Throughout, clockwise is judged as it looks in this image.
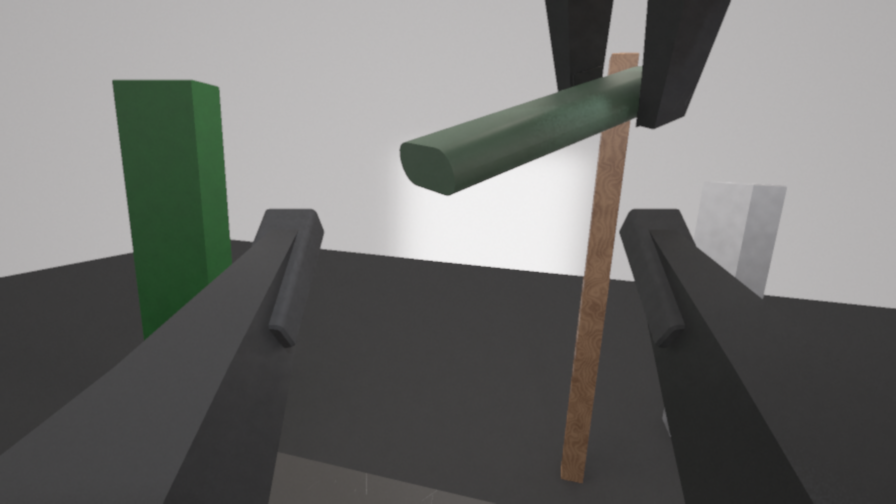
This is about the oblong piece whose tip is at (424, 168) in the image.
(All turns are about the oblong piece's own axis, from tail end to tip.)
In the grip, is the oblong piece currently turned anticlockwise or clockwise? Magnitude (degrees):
anticlockwise, 8°
